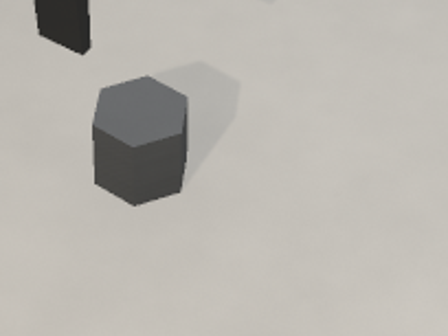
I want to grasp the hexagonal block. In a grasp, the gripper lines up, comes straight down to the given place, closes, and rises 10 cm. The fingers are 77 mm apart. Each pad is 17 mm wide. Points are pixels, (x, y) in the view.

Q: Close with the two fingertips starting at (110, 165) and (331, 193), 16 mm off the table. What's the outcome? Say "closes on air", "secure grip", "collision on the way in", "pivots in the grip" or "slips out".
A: collision on the way in
